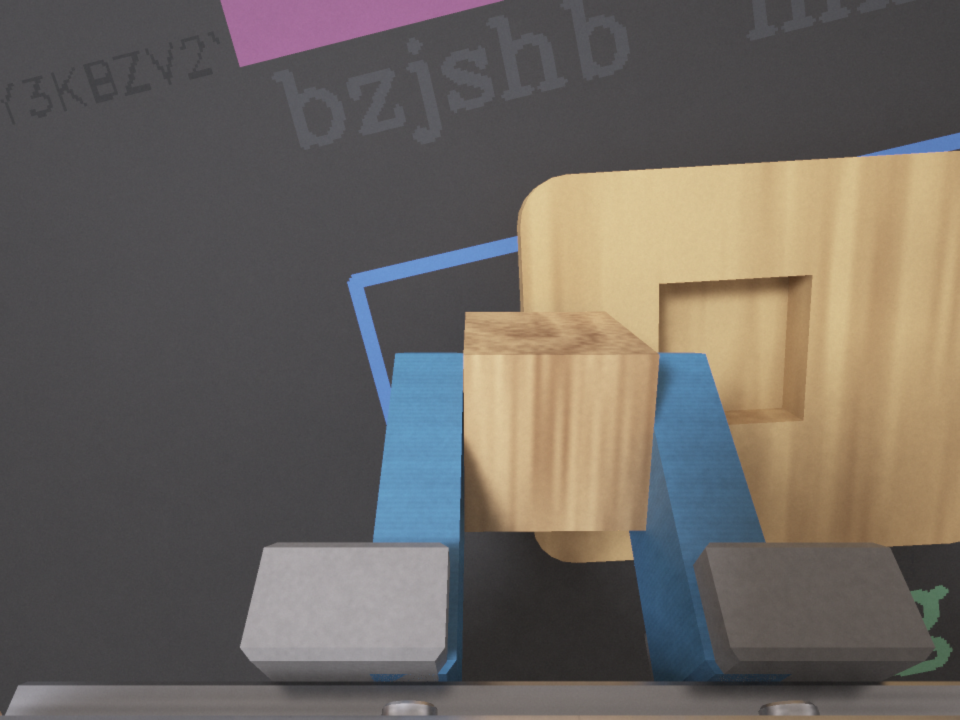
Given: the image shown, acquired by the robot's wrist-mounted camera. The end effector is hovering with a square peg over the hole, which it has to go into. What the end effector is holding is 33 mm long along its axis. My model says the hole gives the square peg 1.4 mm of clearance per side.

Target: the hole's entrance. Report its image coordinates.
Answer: [733, 353]
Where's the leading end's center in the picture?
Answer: [534, 379]
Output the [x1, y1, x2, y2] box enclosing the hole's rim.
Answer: [658, 274, 812, 428]
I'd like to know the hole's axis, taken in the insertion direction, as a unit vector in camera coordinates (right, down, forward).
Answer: [0.00, -0.22, 0.98]
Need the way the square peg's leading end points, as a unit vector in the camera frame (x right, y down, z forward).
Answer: [-0.01, -0.25, 0.97]
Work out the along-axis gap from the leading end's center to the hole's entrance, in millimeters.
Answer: 2.4 mm
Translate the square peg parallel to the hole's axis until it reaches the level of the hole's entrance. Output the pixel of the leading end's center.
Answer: [533, 376]
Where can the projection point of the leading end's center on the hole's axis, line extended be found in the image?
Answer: [738, 356]
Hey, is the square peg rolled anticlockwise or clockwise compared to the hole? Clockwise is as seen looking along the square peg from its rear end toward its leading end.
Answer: clockwise
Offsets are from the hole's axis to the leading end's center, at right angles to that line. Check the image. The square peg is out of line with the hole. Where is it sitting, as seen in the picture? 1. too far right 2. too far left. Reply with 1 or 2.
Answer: 2
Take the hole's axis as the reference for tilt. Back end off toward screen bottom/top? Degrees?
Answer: Toward screen bottom, 2°
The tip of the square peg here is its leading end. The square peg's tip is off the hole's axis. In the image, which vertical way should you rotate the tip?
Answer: Down
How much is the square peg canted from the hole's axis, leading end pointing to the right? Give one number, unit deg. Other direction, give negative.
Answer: -1
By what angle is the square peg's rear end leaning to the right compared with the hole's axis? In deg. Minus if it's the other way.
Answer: 1
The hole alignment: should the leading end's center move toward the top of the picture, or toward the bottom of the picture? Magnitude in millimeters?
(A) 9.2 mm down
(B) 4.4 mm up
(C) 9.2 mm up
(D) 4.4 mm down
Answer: B
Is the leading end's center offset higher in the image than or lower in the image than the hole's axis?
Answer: lower
